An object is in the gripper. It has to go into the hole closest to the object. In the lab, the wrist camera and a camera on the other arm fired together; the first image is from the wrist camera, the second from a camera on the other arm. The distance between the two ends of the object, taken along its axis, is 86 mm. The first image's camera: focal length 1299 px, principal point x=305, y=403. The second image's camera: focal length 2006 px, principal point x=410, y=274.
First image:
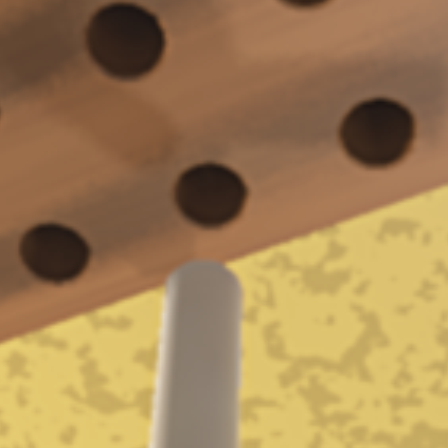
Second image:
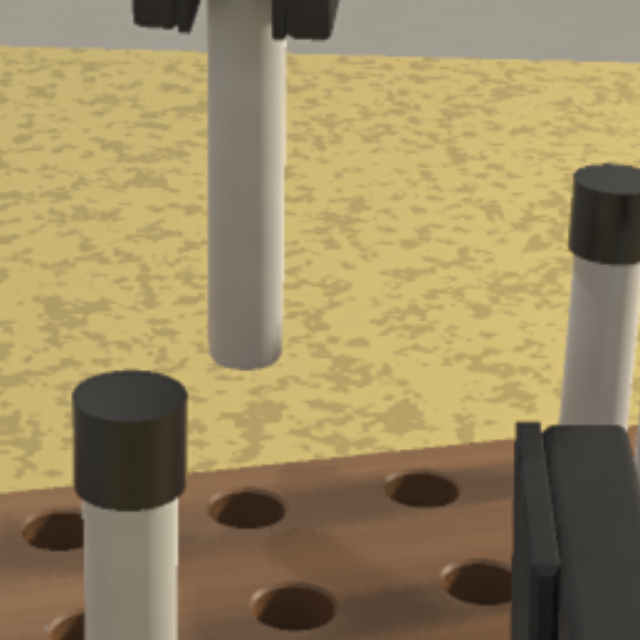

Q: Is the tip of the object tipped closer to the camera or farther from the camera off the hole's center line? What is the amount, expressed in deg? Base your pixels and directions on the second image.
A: closer, 2°
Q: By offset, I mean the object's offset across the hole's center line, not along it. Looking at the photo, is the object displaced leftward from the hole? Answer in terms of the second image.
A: Yes
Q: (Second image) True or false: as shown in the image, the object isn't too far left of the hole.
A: False
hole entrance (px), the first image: x=210, y=196
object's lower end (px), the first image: x=204, y=287
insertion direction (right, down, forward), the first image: [0.00, -0.65, 0.76]
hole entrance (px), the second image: x=247, y=507
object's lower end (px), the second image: x=245, y=356
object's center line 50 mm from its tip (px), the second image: x=246, y=11
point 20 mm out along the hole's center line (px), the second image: x=249, y=385
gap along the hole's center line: 25.0 mm
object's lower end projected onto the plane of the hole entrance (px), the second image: x=242, y=510
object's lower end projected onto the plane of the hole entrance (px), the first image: x=214, y=191
